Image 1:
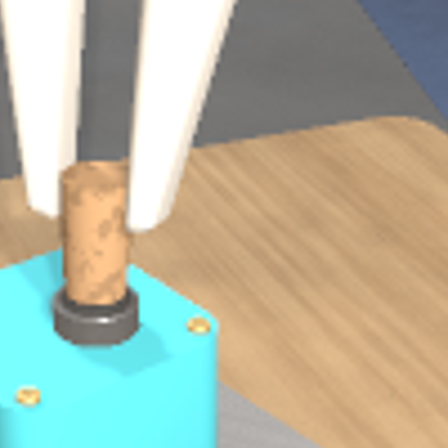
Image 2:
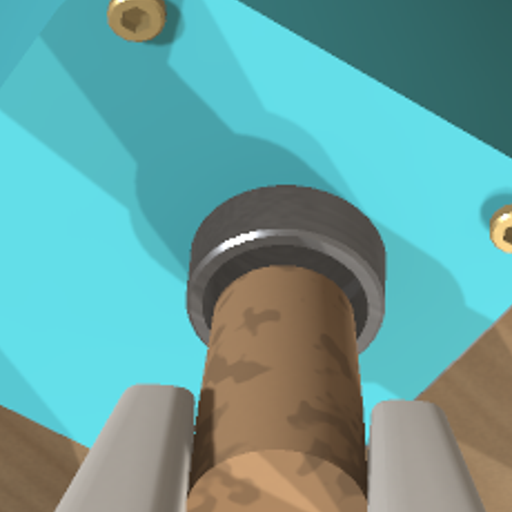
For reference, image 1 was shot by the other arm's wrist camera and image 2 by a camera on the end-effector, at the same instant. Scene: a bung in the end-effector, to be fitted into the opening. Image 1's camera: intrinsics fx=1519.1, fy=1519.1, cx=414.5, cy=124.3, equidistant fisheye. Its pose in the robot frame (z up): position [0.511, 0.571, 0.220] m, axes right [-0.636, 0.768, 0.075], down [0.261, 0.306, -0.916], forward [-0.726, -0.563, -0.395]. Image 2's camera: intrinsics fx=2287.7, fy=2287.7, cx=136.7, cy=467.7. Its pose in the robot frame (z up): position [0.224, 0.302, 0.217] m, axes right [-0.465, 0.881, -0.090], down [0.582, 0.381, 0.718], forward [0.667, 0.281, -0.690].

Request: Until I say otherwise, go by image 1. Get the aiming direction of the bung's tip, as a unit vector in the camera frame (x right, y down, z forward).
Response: [-0.11, 0.93, 0.35]
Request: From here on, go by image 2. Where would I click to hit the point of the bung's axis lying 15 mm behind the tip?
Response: (279, 435)
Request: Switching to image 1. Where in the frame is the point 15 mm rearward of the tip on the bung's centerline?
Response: (97, 222)
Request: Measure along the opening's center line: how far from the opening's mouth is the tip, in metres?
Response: 0.0017 m
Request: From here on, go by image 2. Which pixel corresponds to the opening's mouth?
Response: (284, 308)
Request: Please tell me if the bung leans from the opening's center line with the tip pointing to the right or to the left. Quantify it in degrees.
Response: Left, 1.3°
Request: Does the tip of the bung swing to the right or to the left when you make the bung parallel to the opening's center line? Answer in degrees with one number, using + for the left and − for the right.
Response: -1.3
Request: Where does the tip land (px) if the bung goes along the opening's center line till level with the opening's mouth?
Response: (284, 308)
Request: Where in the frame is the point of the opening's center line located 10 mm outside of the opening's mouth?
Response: (279, 386)
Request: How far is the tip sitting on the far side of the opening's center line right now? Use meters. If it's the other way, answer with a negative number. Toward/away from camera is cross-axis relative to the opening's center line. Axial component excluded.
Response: 0.0000
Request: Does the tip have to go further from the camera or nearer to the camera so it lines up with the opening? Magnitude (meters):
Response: 0.0000 m
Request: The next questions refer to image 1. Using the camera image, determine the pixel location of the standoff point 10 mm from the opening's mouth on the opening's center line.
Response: (94, 253)
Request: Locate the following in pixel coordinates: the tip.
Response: (95, 290)
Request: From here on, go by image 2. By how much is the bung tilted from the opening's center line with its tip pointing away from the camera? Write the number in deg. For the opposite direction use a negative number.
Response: 3.2
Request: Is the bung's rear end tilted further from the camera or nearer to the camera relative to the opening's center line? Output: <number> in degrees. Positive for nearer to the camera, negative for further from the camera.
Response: 3.2
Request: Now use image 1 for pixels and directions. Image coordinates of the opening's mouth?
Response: (95, 297)
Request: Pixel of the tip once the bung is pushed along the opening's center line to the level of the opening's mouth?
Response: (95, 297)
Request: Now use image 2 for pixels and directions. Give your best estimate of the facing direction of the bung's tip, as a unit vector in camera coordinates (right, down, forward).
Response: [0.07, -0.68, 0.73]
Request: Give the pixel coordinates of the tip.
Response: (283, 321)
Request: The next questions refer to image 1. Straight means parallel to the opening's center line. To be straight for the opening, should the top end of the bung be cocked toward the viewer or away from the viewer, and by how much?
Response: Toward the viewer, 2.4°
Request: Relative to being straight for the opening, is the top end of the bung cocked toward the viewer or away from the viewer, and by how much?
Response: Away from the viewer, 2.4°
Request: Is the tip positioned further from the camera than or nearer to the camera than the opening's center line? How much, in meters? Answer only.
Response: 0.0000 m
